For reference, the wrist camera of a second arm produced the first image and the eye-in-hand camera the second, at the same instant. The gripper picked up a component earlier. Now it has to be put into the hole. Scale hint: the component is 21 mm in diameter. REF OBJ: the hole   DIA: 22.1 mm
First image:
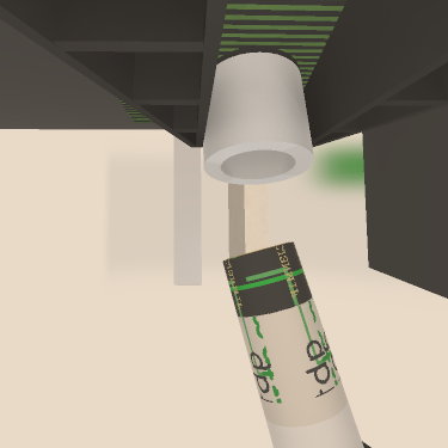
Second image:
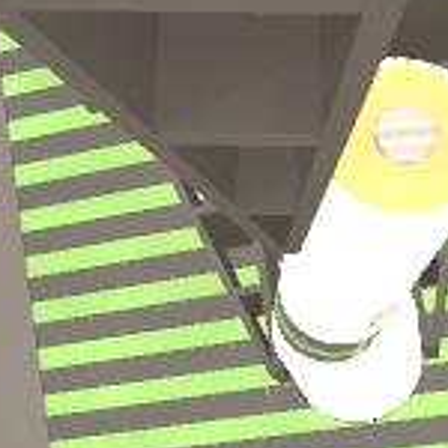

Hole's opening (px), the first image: [257, 166]
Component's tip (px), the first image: [257, 250]
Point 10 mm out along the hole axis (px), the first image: [260, 198]
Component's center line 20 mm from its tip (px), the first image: [280, 324]
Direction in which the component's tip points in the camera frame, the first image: [-0.25, -0.92, 0.29]
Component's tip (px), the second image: [327, 310]
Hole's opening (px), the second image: [342, 321]
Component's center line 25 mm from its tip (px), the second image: [346, 268]
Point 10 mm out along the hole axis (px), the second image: [337, 306]
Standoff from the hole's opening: 2.39 cm
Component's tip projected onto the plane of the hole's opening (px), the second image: [343, 347]
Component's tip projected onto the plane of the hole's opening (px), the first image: [251, 173]
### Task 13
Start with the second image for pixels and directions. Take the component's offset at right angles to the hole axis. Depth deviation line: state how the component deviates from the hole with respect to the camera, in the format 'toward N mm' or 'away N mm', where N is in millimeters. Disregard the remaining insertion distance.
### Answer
toward 5.6 mm
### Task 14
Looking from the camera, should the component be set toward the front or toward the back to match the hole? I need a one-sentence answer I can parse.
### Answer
It should be set toward the back.
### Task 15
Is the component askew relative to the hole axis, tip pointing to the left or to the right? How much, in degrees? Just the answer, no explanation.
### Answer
Left, 13 degrees
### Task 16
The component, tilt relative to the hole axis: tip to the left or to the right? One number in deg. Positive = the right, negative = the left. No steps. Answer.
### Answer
-13
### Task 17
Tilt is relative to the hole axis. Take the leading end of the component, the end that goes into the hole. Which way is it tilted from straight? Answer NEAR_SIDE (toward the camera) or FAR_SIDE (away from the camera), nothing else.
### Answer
FAR_SIDE
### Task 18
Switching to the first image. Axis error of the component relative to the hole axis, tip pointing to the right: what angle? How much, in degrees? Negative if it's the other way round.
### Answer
-13
